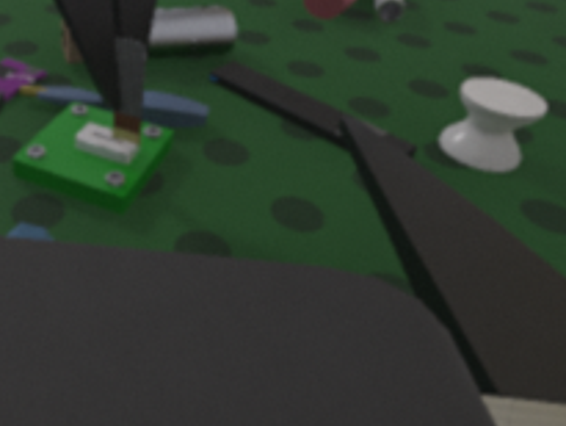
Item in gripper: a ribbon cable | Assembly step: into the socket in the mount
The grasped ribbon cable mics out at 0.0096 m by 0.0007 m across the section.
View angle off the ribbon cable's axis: 55.1 deg
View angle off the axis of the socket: 55.5 deg
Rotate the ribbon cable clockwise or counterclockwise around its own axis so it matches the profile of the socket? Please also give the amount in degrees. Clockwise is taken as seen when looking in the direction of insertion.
Unclear from this view: probably between 17.0 deg clockwise and 21.0 deg counterclockwise. A closer look or another angle would help.
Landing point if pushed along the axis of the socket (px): (126, 143)
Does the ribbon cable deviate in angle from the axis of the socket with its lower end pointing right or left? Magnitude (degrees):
0.6 deg right
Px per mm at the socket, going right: 3.1
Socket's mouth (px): (107, 137)
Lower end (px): (126, 140)
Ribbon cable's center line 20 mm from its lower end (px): (128, 85)
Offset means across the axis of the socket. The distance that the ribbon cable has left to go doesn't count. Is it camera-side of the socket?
Yes.
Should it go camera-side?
No.
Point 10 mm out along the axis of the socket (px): (108, 111)
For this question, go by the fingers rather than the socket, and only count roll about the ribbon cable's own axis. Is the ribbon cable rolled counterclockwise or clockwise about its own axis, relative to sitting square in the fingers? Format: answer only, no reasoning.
Counterclockwise
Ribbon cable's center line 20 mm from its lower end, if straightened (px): (129, 85)
